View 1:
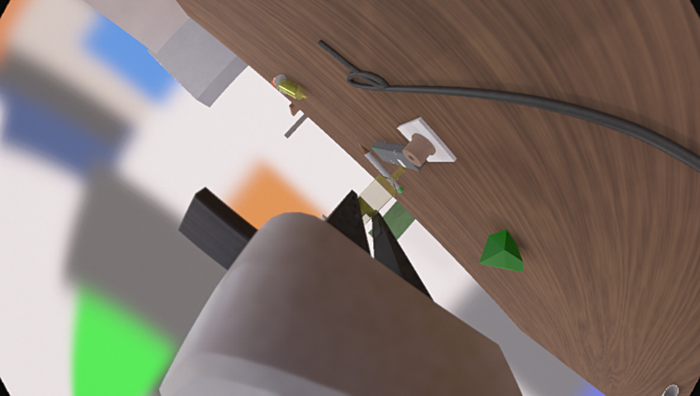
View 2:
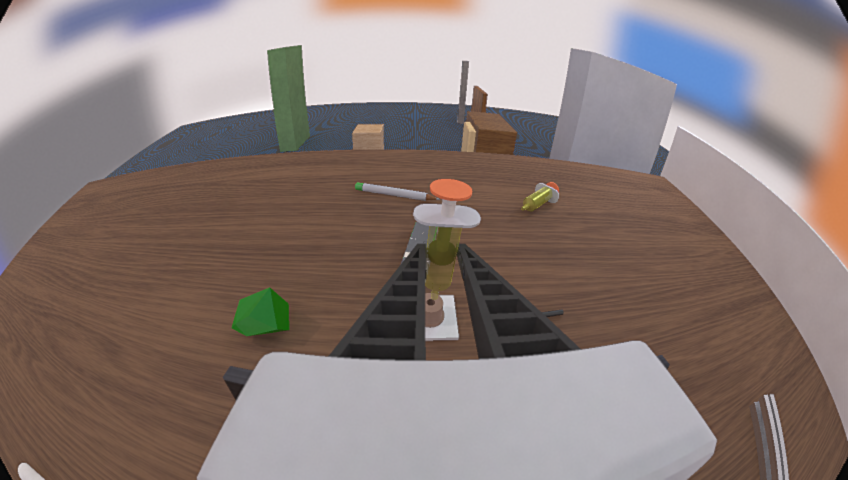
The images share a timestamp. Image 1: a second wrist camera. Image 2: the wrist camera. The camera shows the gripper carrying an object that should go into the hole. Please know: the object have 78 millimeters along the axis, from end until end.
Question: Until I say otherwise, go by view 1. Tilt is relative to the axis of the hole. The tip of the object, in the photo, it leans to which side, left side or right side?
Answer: right
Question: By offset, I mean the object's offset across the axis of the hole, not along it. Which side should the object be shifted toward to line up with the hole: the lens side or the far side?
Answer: the far side
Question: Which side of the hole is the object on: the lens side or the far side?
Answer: the lens side
